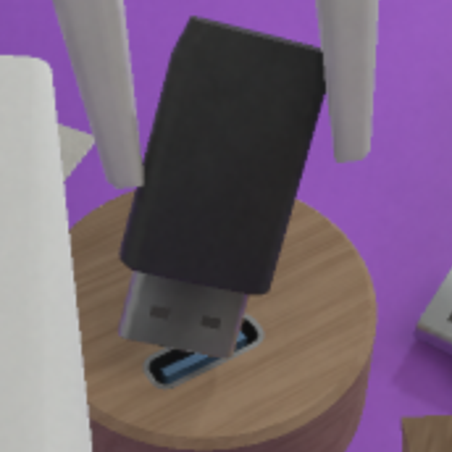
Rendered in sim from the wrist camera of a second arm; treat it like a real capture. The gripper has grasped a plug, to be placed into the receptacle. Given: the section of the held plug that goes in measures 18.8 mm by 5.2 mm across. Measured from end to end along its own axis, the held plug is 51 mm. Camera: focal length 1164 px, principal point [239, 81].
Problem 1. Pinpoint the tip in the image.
[174, 343]
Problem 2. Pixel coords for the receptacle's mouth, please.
[204, 350]
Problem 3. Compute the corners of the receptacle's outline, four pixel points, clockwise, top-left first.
[143, 363], [244, 314], [263, 337], [161, 388]
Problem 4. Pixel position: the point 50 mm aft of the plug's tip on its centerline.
[257, 41]
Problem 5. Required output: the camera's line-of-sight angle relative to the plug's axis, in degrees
69 deg
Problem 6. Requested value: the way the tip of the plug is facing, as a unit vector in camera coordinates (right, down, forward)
[-0.26, 0.96, 0.14]
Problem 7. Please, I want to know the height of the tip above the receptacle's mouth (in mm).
5.3 mm
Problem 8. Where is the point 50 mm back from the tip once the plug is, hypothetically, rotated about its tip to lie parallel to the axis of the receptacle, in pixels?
[168, 104]
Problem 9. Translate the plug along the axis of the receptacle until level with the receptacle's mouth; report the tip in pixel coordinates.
[175, 364]
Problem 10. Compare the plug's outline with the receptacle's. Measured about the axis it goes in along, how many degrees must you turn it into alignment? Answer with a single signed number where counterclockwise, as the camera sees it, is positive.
+27 degrees
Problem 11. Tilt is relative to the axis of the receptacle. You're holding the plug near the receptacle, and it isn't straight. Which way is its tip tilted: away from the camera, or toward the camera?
toward
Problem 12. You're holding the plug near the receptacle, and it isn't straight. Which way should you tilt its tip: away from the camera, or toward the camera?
away
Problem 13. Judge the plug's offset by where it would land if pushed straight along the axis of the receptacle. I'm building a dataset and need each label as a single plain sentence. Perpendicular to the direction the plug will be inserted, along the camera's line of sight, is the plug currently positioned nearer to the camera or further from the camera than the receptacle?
It is positioned nearer to the camera.
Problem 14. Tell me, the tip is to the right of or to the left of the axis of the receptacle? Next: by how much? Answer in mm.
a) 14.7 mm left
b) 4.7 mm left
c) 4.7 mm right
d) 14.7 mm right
b
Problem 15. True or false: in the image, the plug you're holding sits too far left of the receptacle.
True
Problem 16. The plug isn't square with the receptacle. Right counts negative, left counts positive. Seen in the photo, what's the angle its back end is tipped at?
-15°
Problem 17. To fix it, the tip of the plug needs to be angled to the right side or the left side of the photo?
It needs to be angled to the right side.
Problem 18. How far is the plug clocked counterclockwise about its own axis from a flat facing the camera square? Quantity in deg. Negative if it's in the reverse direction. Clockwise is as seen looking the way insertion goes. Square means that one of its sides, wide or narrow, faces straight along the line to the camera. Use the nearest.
12
